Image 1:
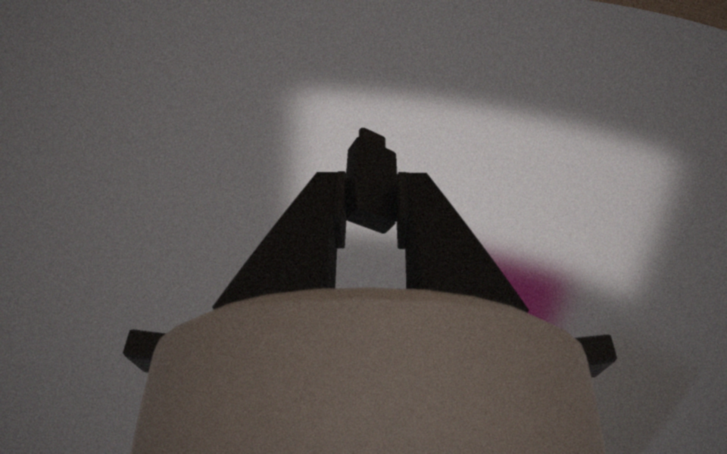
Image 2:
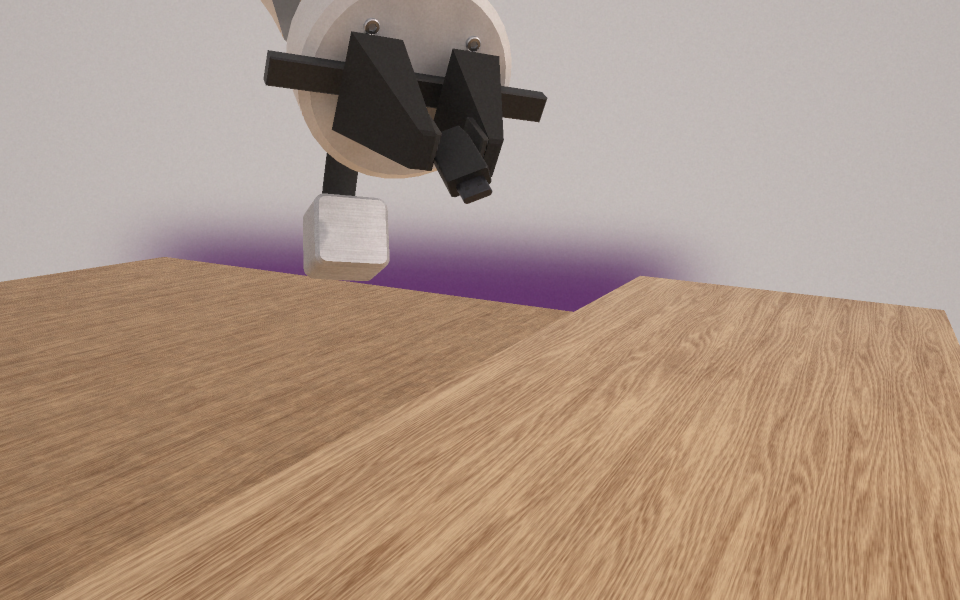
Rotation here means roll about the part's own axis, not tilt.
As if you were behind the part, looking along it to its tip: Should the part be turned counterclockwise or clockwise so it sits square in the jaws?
Counterclockwise
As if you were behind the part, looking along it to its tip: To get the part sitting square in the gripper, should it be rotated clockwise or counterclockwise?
Counterclockwise
